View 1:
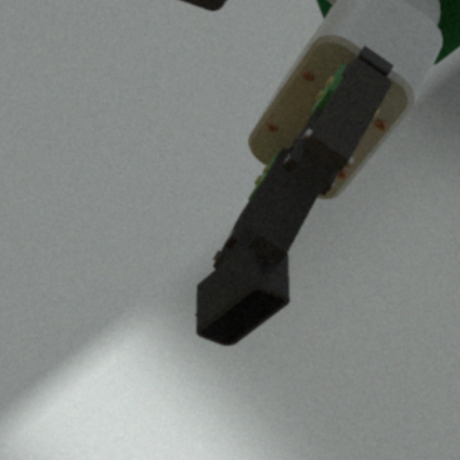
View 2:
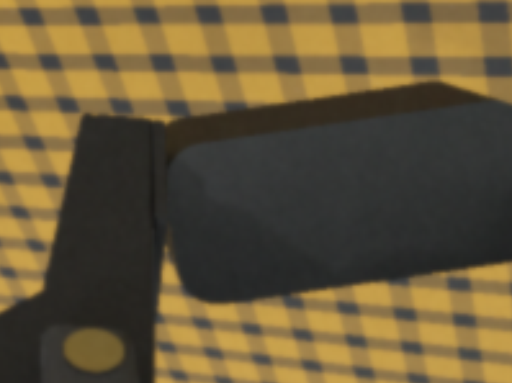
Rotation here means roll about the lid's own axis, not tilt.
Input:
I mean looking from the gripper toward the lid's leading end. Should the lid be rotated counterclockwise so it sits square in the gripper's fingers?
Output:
no
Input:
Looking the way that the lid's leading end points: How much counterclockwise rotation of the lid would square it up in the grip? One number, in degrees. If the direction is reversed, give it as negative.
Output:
-12.4
